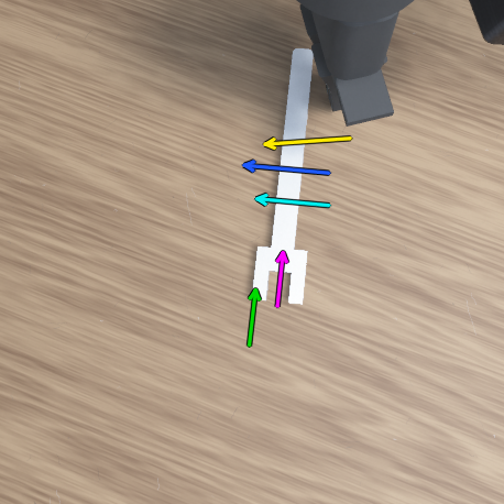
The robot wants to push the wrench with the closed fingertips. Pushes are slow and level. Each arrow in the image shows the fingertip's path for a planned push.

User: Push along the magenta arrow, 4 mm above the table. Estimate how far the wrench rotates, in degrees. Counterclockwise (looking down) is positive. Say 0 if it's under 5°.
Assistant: 0
